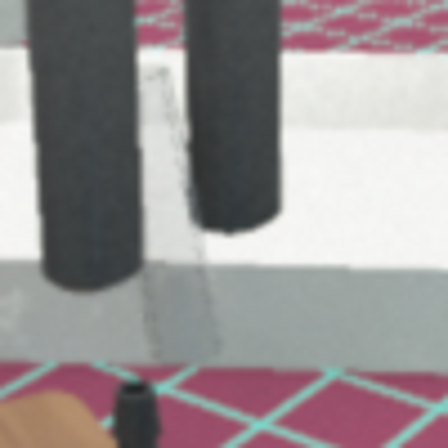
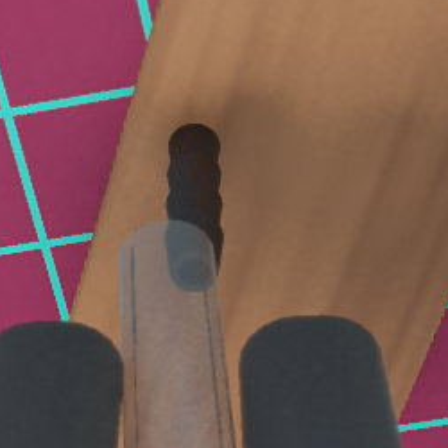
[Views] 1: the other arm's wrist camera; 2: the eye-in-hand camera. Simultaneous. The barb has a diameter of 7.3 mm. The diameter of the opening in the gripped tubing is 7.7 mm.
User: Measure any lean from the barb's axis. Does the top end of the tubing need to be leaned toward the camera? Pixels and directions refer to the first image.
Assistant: Yes

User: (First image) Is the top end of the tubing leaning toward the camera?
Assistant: No

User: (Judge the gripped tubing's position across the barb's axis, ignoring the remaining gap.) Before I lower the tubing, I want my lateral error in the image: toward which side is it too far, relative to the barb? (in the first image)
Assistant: The right.

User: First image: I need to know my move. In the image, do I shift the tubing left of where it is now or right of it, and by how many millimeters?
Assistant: Left of it, 7.5 mm

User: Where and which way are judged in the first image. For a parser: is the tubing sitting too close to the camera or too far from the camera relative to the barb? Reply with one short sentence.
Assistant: It is too close to the camera.

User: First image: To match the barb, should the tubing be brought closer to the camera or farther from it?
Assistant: Farther

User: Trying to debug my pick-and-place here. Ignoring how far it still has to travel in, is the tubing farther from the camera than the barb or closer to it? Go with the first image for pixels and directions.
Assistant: Closer

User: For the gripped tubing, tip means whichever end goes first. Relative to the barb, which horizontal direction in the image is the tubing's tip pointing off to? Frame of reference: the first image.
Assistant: Right
